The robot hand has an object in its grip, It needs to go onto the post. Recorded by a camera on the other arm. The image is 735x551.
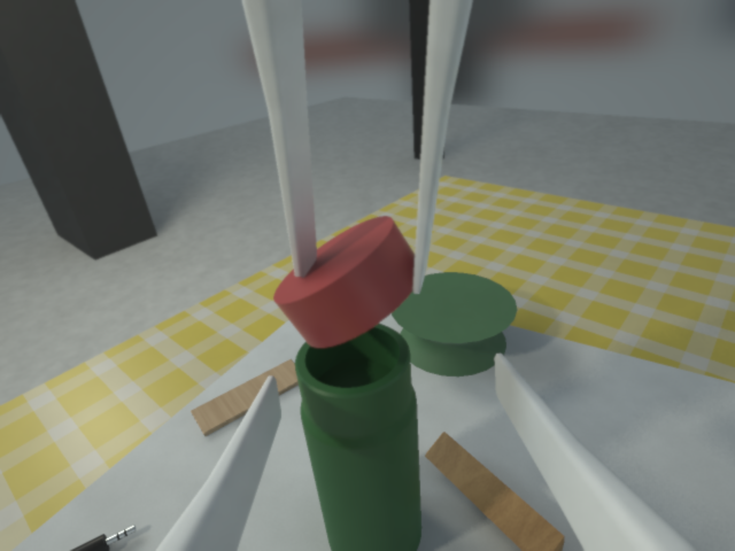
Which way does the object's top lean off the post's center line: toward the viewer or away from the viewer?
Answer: Away

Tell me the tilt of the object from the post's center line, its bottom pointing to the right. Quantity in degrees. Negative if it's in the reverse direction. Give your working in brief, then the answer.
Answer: Bottom at [362, 300]
10 mm back along its center line: [346, 278]
If it were straight, that would be at [359, 275]
The difference has a component of 13.1 px to the left
At about 2.9 px/mm, that's 13.1 / 2.9 = 4.5 mm
Its top leans asin(4.5 / 10) = 27° that way, so its bottom points to the right
Answer: 27

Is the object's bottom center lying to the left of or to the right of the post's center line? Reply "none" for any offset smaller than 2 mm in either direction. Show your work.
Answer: Bottom at [362, 300], post at [352, 353]
Gap along the axis ≈ 23.5 mm
Pushed straight on, it lands at [367, 351]
Its miss has a component of 15.8 px to the right
Scale that way ≈ 2.64 px/mm
Offset = 15.8 / 2.64 = 6.0 mm
Answer: Right
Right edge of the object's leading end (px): [420, 264]
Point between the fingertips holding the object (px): [361, 275]
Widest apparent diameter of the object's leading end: 138 px
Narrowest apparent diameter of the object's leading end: 50 px
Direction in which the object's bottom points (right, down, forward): [0.53, 0.78, 0.33]
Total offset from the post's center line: 6.0 mm
